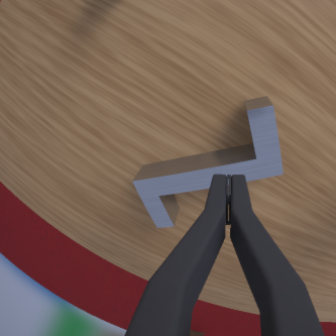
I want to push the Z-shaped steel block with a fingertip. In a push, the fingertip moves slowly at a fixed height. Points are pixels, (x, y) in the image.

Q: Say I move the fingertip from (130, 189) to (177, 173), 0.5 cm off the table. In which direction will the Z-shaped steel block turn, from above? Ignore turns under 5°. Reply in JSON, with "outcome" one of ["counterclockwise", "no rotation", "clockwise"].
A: {"outcome": "no rotation"}
